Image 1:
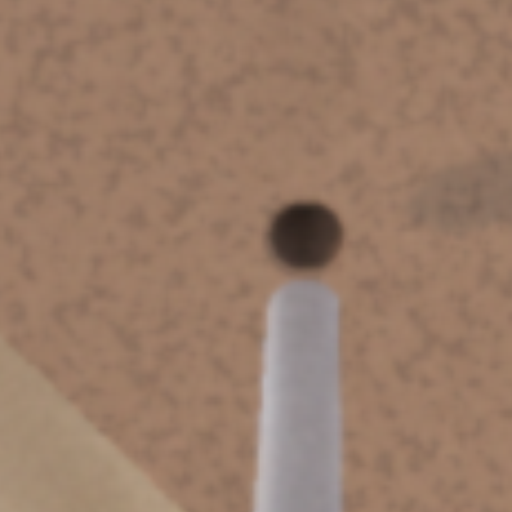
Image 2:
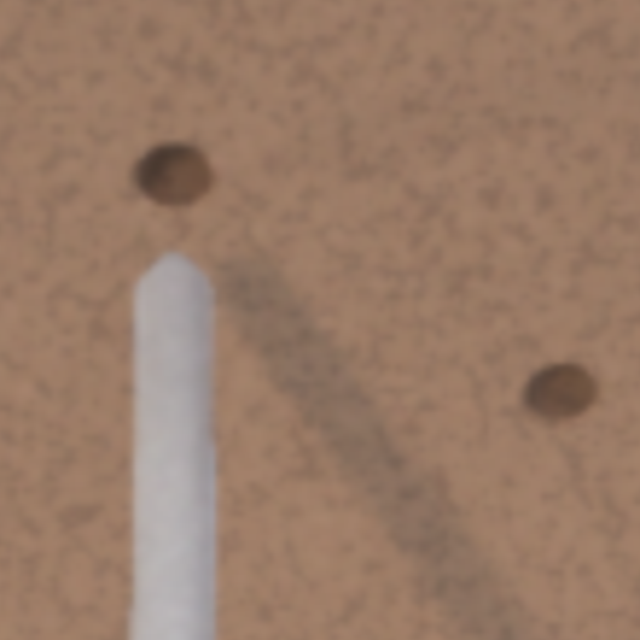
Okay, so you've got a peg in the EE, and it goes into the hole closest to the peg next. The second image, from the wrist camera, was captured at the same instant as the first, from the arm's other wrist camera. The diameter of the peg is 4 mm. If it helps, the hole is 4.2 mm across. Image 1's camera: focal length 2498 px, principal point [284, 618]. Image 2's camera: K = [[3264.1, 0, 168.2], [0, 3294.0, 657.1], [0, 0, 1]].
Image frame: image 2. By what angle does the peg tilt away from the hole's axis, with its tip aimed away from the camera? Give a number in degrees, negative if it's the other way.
0

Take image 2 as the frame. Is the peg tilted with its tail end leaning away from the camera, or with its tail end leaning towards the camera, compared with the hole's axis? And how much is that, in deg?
0°

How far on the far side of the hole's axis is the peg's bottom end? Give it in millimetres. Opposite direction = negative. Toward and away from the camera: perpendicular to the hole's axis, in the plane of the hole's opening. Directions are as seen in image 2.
0
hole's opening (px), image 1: [306, 239]
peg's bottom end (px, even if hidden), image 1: [305, 295]
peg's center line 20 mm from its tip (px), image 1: [299, 467]
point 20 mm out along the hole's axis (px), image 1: [302, 394]
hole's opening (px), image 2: [174, 180]
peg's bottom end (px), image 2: [174, 265]
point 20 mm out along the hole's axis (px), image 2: [174, 409]
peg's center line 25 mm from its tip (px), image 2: [174, 577]
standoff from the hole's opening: 8 mm
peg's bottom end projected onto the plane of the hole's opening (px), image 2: [174, 180]
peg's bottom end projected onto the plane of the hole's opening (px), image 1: [307, 239]
